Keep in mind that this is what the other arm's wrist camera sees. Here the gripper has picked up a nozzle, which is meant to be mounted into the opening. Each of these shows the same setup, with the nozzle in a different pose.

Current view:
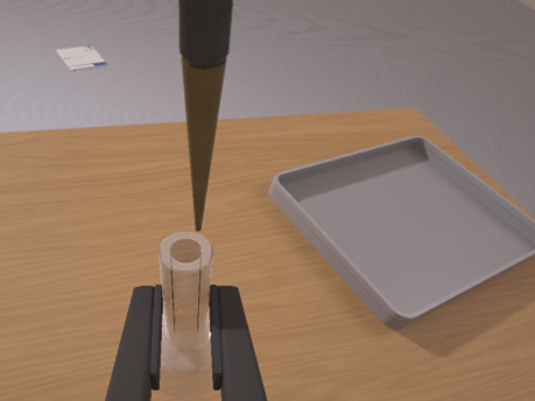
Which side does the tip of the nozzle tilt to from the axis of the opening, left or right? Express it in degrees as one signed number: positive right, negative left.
0

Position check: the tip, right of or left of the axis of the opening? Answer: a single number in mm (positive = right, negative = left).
2.7

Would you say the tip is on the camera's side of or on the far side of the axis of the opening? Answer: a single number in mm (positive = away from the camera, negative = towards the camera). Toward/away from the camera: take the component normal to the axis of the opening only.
-1.0

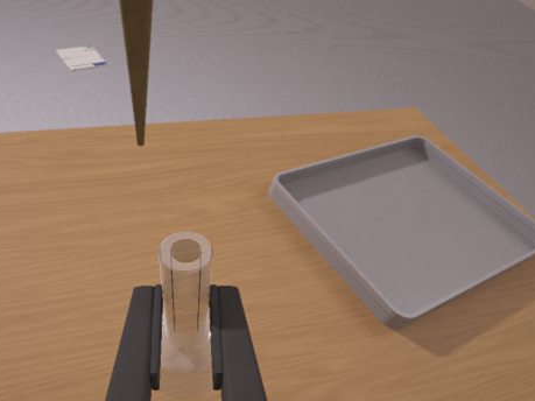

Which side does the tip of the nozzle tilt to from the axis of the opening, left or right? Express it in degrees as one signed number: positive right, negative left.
-4

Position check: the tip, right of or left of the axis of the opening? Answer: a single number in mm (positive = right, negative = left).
-8.0

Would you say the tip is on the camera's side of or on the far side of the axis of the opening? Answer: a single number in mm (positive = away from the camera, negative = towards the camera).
3.8

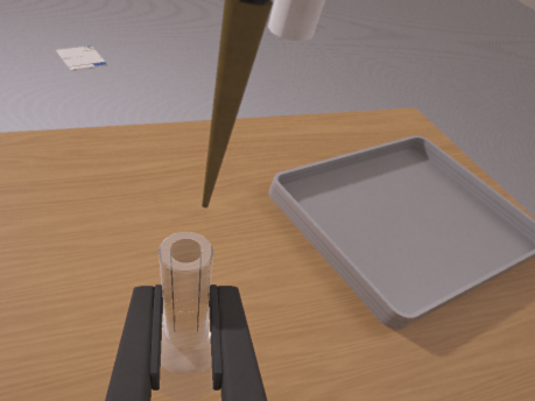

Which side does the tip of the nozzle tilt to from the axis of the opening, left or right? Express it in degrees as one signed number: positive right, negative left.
-8

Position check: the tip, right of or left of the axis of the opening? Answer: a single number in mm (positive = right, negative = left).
3.8

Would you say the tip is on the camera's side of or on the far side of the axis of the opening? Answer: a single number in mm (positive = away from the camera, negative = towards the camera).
-1.4

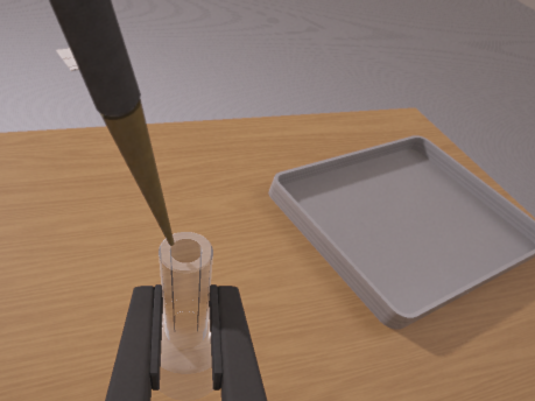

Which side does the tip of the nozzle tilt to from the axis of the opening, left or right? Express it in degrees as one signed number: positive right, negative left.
11

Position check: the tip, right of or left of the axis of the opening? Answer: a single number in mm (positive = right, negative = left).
-3.2

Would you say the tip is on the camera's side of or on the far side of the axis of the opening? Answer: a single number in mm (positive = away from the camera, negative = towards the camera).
-0.6

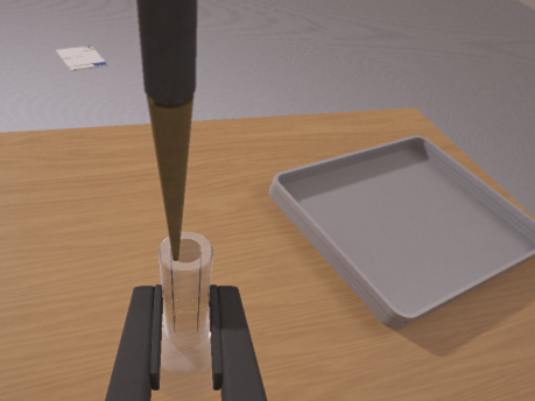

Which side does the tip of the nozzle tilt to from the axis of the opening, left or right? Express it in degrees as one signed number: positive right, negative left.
0

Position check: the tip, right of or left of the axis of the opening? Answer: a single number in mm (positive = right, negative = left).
-2.3

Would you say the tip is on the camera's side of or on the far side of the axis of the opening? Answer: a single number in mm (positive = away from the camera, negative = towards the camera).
-7.5

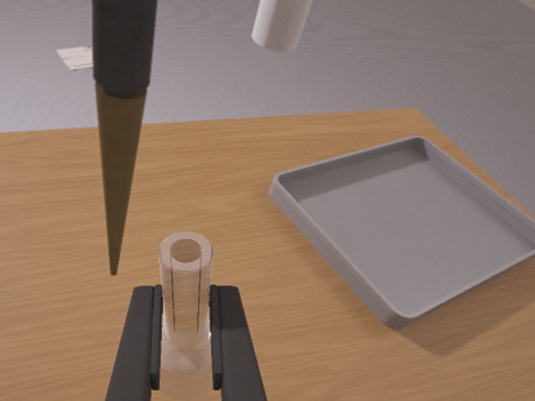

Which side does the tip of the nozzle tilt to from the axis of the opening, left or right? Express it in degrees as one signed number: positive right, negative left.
-10

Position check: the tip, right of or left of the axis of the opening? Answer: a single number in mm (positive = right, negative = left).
-15.4

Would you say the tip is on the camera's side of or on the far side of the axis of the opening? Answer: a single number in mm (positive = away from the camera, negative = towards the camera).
-12.3
